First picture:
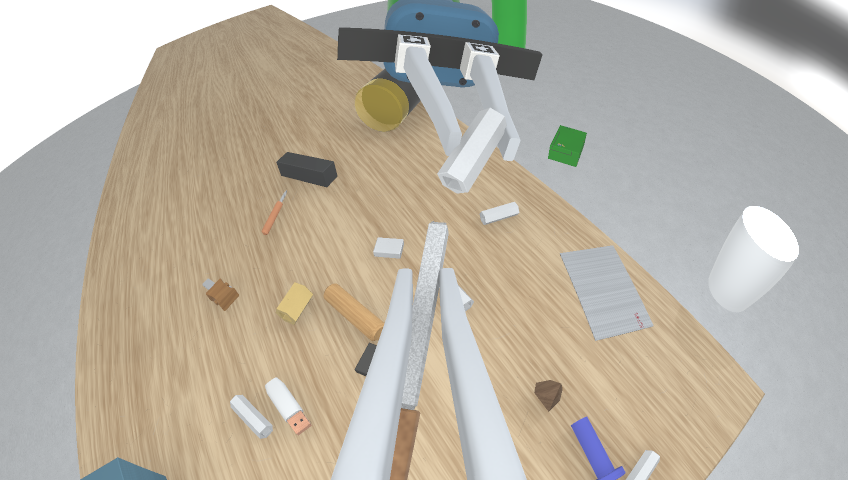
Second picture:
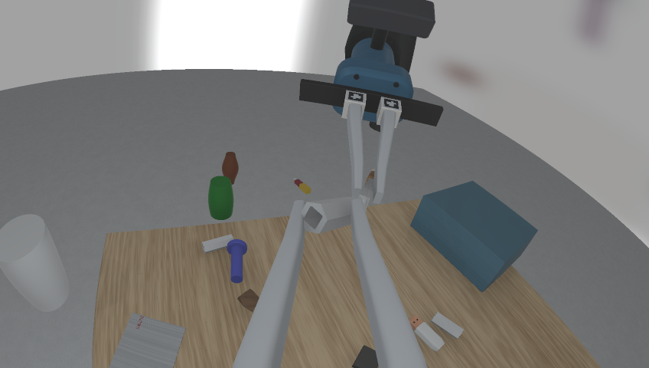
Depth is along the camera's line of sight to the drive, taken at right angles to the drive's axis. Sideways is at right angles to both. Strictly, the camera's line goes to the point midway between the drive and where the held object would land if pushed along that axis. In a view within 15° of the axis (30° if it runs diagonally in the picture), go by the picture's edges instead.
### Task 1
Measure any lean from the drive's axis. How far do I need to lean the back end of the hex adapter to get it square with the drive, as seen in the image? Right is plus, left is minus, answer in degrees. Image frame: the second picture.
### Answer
21°
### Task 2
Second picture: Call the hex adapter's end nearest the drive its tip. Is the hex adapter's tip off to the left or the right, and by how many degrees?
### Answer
The right, 21°
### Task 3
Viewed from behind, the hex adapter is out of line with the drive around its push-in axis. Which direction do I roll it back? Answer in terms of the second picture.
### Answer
Counterclockwise
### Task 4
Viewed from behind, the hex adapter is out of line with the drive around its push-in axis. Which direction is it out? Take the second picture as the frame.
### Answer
Clockwise
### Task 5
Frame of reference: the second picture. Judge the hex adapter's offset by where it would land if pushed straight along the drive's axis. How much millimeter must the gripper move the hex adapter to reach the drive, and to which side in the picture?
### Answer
2 mm to the right
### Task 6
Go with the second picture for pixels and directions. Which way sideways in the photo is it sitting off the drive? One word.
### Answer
left
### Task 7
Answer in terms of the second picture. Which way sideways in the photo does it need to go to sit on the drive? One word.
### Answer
right
